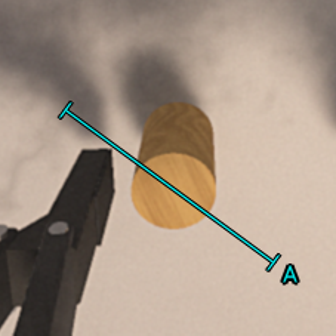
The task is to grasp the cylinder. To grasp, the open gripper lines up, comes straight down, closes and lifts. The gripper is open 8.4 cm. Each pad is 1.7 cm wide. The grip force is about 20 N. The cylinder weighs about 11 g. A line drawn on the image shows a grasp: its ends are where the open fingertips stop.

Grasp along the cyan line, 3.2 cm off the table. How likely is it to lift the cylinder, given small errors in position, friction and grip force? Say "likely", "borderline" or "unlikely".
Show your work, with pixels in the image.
Open fingertips: (65, 110) and (273, 262)
Way in: clear.
The fingers overlap it by 0.3 cm from their tips.
Width at the pads: 2.5 cm
Once gripped, the pads press on it head-on.
Weight: about 11 g
Center of mass: (176, 160), 0.1 cm horizontally from the middle of where it's gripped
The pads can hold that.
Answer: likely
